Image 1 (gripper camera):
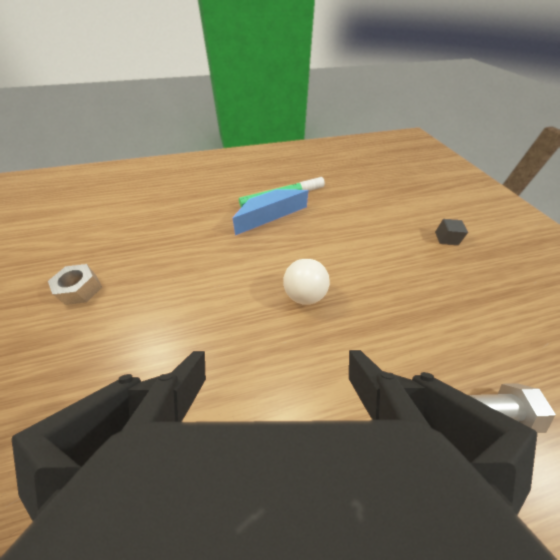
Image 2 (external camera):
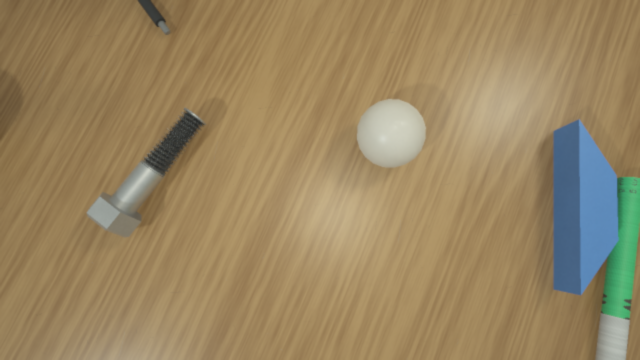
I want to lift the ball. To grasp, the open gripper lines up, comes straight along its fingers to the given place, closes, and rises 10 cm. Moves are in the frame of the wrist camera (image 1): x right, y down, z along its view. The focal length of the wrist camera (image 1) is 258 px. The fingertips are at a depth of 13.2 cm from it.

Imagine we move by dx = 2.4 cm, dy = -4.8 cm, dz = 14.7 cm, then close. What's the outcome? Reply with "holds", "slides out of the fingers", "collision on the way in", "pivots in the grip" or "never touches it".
holds

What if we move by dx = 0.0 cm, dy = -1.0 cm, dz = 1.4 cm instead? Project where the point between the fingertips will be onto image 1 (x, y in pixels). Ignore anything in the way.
(277, 339)

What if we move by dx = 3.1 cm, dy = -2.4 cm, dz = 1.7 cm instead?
(331, 314)

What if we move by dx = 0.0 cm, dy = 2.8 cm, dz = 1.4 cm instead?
(277, 407)

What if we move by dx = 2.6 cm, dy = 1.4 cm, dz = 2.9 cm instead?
(319, 372)

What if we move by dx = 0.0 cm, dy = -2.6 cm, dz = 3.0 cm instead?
(277, 308)

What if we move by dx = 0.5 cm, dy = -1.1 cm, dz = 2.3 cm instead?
(286, 334)
